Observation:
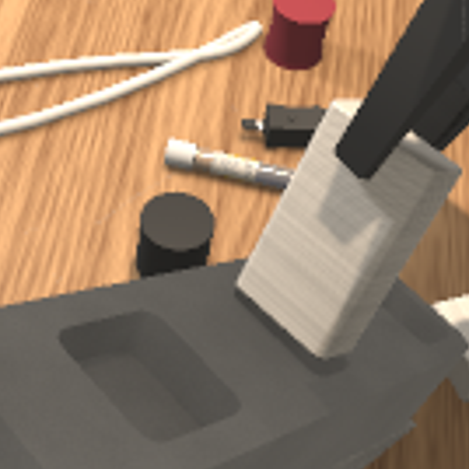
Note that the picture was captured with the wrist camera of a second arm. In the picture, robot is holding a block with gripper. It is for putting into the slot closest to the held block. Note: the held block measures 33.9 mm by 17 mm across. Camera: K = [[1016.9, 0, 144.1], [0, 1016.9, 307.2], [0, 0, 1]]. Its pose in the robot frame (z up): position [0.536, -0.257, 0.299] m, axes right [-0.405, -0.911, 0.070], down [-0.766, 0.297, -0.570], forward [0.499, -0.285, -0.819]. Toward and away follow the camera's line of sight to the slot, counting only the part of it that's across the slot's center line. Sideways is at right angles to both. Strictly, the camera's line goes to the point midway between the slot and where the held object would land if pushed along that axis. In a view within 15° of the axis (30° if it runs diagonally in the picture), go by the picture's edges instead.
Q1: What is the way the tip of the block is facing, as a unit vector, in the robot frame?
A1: [-0.20, 0.43, -0.88]
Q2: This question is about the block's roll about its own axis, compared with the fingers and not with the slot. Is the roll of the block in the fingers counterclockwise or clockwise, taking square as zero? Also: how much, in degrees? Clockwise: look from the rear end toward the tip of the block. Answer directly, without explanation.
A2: 0°
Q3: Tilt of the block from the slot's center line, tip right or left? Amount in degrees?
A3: right, 5°
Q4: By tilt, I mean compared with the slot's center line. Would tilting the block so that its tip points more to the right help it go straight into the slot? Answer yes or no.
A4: no
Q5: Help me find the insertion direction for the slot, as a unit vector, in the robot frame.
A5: [-0.13, 0.47, -0.87]
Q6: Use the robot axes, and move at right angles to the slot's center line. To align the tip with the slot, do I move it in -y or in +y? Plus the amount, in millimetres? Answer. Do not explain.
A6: -y, 3.6 mm
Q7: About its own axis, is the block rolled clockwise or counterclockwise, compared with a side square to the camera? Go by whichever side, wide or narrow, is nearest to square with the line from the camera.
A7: clockwise
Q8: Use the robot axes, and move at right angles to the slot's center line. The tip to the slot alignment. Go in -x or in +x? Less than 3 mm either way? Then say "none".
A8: none
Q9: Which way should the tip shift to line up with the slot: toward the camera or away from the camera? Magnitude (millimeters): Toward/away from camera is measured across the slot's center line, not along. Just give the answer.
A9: away, 4.0 mm
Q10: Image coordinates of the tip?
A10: (292, 317)
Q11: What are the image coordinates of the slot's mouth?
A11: (291, 328)
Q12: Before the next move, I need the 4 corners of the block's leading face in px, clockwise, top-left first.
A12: (234, 284), (268, 278), (351, 350), (319, 360)
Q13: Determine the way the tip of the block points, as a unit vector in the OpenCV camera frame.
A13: [-0.37, 0.78, 0.50]
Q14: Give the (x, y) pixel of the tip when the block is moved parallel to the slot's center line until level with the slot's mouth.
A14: (283, 330)
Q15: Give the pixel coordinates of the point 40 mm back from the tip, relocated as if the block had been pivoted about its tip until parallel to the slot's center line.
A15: (374, 200)
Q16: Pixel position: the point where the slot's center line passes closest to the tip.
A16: (300, 314)
